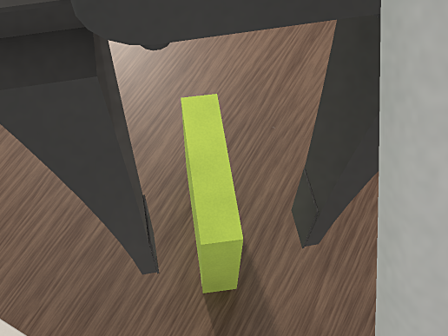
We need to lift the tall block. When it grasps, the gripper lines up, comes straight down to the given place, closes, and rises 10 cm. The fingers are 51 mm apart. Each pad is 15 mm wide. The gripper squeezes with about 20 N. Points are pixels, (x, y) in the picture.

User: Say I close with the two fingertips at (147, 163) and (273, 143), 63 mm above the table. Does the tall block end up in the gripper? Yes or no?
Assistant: No
